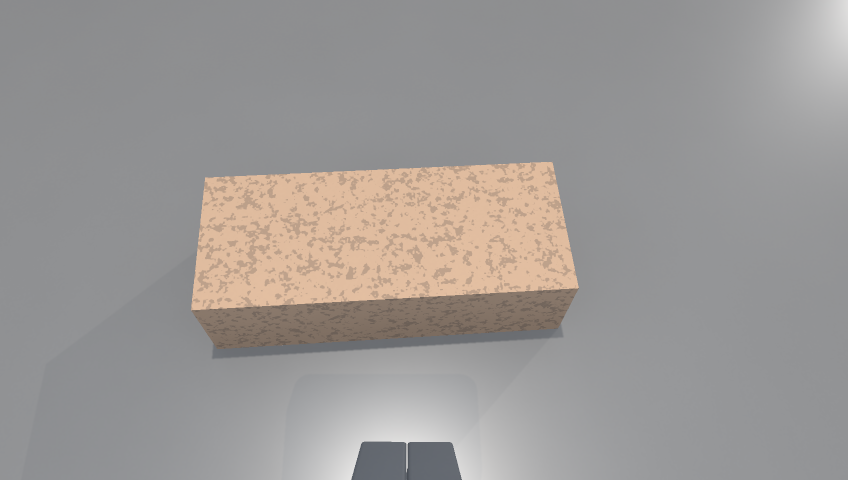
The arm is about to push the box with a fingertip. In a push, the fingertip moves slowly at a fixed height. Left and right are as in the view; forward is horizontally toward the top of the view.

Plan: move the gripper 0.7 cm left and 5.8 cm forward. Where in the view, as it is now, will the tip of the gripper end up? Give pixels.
[385, 253]

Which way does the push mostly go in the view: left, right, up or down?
up

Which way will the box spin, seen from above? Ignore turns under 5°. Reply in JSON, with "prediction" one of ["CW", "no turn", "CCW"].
{"prediction": "no turn"}
